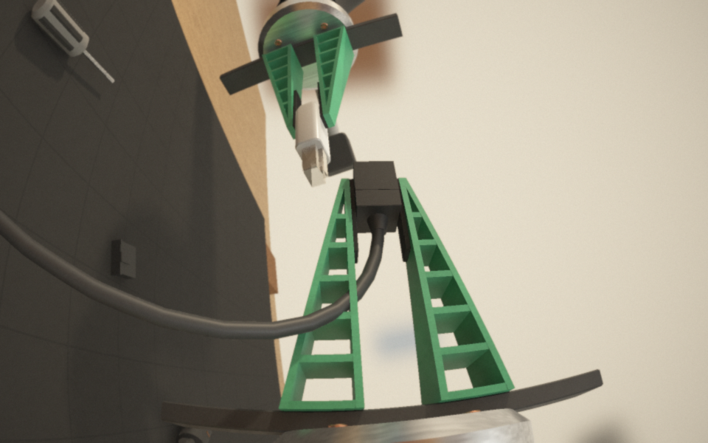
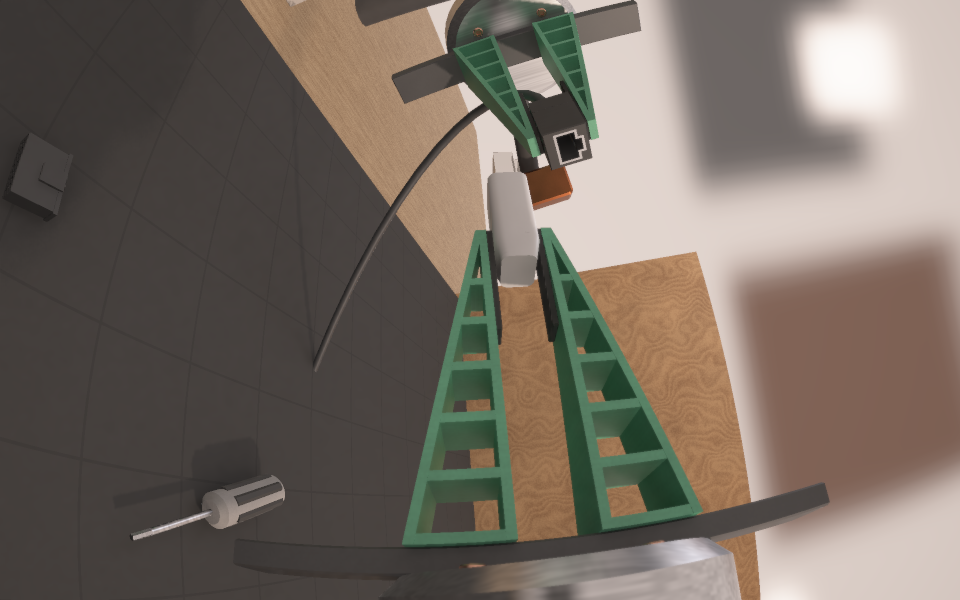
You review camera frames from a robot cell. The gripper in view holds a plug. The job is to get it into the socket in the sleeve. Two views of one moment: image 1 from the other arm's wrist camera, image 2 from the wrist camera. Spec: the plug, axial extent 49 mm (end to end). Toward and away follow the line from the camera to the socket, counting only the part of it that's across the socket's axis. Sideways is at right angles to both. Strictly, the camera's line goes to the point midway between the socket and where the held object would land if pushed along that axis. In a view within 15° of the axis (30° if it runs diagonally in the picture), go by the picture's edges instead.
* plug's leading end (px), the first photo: (314, 177)
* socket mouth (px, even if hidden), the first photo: (372, 175)
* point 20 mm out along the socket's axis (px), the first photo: (368, 145)
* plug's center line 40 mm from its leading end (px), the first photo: (311, 123)
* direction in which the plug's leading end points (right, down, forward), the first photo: [0.12, 0.79, -0.61]
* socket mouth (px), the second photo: (568, 147)
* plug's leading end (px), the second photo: (501, 164)
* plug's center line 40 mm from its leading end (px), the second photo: (514, 247)
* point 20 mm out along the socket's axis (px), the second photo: (583, 181)
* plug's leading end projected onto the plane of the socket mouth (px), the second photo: (500, 159)
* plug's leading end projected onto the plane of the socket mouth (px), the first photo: (314, 182)
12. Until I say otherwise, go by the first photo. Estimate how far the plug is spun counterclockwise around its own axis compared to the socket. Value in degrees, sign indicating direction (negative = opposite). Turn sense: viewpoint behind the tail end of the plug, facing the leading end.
-18
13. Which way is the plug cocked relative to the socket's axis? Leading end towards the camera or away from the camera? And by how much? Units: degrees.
0°
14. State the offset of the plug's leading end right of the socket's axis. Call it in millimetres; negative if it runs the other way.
-24.8
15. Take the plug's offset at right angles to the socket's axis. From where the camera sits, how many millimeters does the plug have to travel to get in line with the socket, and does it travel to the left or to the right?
24.8 mm, to the right
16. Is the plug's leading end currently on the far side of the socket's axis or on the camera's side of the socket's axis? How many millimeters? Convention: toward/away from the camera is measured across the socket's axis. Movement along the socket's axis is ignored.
far side, 3.0 mm
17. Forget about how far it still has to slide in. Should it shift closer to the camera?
Yes
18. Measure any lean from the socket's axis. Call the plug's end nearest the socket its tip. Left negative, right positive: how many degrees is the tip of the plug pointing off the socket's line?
4°
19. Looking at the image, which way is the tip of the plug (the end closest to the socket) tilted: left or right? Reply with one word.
right
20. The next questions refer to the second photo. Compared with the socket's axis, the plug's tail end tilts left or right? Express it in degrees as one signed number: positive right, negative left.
-4
